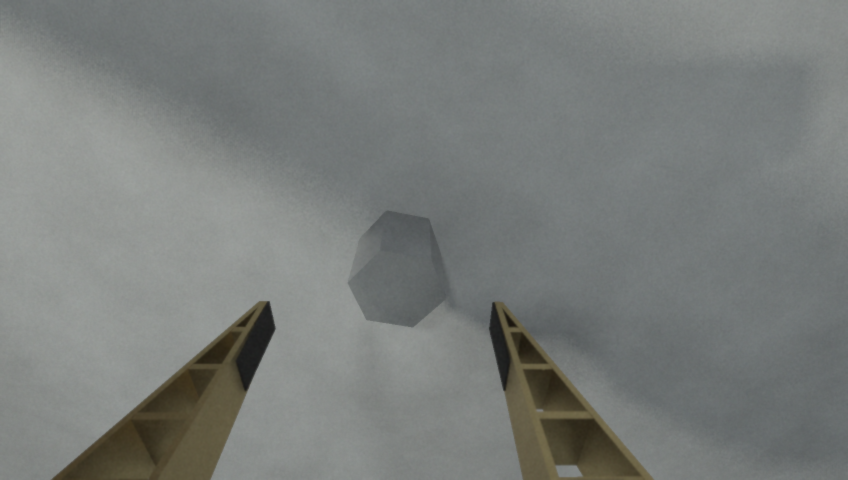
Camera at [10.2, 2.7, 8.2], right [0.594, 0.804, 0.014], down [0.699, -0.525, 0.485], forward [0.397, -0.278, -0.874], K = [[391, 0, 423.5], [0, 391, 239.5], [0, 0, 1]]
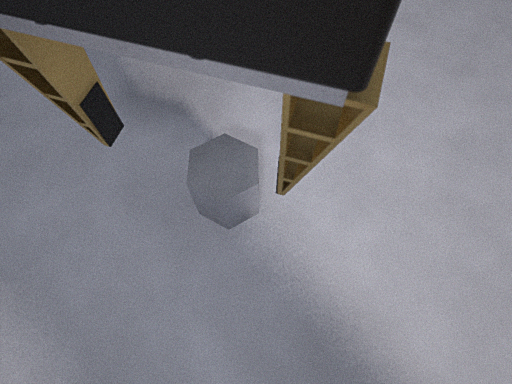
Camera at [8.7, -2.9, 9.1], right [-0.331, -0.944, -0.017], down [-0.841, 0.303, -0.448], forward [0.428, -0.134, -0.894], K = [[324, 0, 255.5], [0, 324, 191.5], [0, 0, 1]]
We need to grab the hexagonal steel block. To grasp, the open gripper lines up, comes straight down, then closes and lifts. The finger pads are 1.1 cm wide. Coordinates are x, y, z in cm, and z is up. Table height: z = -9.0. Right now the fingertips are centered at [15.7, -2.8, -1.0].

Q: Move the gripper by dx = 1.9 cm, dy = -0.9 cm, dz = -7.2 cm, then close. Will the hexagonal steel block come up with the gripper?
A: Yes

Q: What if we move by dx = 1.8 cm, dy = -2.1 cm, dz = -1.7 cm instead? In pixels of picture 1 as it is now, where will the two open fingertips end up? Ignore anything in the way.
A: [285, 342] and [460, 342]

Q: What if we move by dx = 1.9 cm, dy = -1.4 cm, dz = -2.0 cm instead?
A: [301, 329] and [476, 329]
